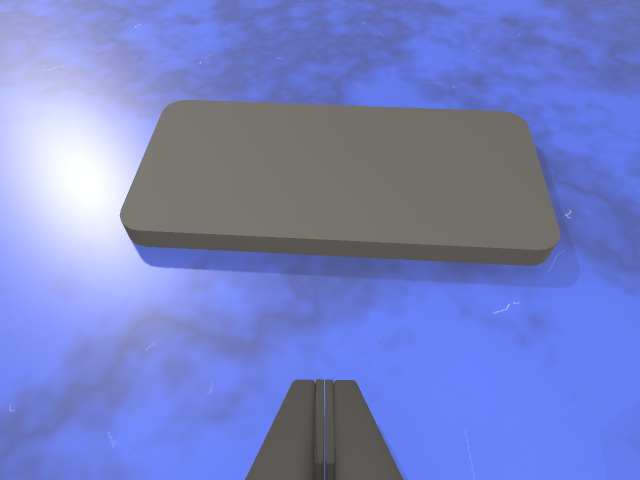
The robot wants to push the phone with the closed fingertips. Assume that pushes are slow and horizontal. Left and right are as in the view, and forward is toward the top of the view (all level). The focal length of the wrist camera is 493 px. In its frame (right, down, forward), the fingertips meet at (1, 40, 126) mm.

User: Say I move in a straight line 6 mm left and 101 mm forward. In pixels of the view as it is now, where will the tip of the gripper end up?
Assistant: (308, 134)

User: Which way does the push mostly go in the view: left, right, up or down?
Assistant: up

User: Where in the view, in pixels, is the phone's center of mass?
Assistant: (338, 173)

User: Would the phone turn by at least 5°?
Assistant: Yes

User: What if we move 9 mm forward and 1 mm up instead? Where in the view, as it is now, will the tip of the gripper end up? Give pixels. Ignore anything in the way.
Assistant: (324, 360)

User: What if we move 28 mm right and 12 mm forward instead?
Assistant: (427, 353)
